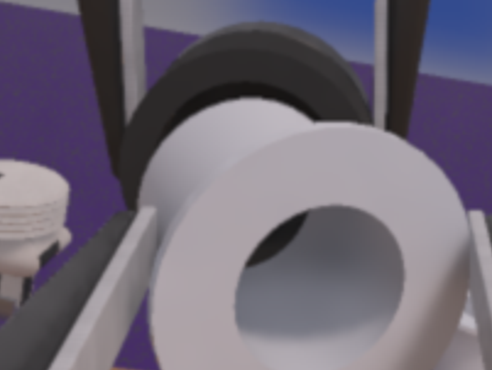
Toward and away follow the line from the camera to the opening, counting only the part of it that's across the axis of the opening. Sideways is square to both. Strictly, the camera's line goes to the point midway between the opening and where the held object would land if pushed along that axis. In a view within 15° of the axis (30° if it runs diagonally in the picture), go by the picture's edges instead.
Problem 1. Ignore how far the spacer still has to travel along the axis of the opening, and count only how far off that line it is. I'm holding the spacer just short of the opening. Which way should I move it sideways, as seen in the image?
Left.
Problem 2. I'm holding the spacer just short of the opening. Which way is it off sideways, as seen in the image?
Right.
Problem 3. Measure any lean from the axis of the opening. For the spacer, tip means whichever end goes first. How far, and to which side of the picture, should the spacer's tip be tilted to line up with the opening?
23° to the right
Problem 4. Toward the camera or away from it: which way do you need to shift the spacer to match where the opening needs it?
Away
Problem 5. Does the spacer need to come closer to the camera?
No.
